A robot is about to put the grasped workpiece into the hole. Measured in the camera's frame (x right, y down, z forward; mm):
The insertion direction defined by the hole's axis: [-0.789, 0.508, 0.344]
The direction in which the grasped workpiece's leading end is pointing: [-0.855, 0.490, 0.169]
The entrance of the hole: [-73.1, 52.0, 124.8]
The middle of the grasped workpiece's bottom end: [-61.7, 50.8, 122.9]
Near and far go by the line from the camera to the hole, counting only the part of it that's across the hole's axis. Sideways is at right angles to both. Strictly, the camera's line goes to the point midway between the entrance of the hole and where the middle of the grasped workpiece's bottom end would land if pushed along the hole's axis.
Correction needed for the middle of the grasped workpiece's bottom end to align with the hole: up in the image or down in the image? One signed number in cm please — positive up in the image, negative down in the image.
0.50
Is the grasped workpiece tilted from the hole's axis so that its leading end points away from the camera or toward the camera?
toward
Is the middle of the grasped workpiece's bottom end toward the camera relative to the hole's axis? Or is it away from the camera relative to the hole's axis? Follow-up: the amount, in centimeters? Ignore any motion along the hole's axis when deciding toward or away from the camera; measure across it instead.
away, 0.21 cm
